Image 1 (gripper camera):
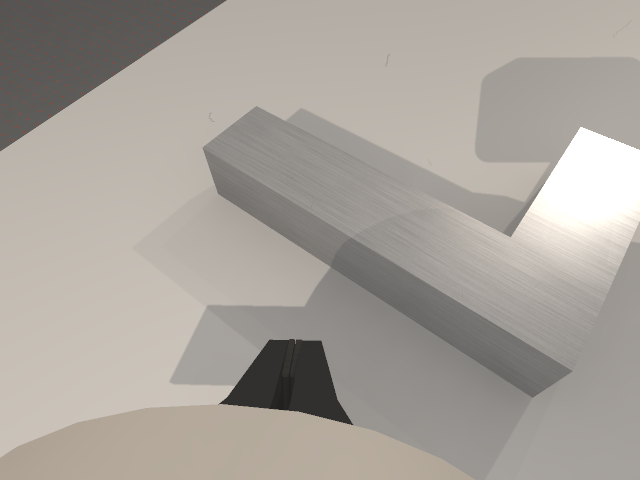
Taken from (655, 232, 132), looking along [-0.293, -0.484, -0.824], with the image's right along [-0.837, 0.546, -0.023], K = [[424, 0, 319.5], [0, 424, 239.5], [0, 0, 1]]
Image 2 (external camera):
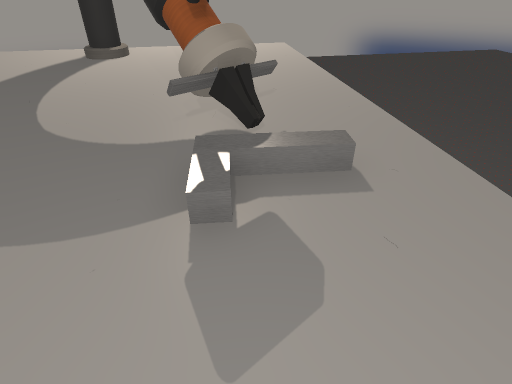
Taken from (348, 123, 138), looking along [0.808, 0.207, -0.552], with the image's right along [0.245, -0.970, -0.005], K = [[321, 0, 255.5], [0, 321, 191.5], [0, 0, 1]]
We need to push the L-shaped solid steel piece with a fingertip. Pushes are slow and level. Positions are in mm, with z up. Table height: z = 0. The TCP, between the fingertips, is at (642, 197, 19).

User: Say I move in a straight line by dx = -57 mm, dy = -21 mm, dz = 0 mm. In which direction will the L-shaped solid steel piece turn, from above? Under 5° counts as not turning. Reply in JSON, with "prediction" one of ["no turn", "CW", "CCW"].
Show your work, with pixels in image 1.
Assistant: The push goes from (296, 366) to (411, 219).
In image 1, it goes mostly up.
The center of mass is at (438, 228). Projected to the push's height, it's at (442, 216).
The push's line passes left of the center of mass.
Pushing up, left of the center of mass, turns it clockwise.
Answer: {"prediction": "CW"}

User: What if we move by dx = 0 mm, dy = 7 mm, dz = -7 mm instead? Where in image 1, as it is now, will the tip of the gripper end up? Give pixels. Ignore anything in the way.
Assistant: (310, 394)
